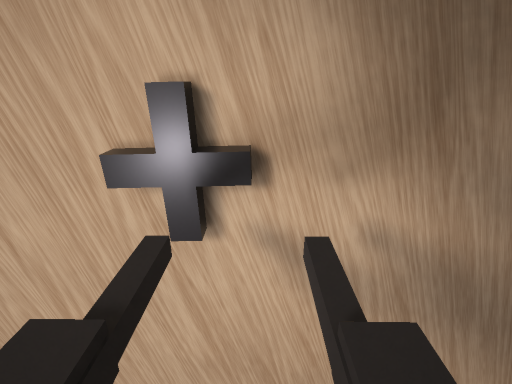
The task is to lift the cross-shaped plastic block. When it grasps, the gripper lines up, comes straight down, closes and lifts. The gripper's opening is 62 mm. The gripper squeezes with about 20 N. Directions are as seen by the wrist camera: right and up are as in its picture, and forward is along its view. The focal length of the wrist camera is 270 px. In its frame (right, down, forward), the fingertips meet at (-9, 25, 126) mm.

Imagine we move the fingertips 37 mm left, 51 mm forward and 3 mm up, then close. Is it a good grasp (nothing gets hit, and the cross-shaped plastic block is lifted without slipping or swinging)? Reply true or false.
true

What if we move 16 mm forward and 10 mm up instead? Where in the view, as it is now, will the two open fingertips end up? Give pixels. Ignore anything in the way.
(180, 221) and (298, 221)

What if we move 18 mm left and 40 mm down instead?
(132, 329) and (264, 330)

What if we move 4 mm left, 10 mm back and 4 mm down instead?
(155, 259) and (299, 260)
